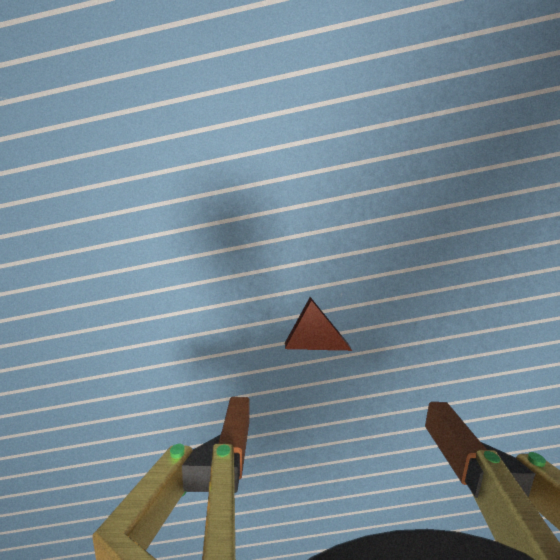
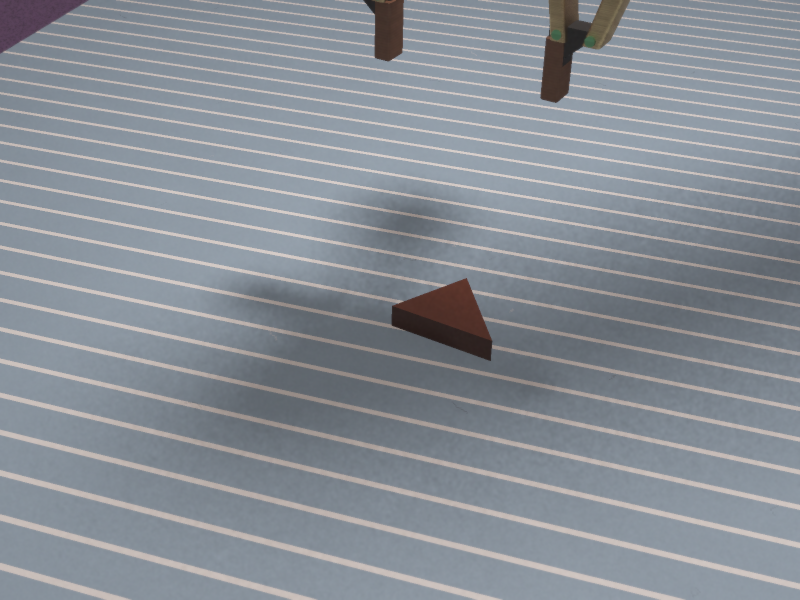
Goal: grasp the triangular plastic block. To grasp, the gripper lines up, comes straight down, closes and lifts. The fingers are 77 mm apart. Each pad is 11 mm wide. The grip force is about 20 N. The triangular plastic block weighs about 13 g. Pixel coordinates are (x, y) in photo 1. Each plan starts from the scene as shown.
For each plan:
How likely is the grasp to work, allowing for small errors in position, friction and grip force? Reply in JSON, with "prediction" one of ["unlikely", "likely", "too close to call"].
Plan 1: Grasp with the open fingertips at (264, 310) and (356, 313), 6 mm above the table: {"prediction": "too close to call"}
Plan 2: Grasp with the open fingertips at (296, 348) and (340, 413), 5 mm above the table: {"prediction": "unlikely"}
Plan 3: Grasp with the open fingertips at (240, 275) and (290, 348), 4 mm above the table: {"prediction": "unlikely"}
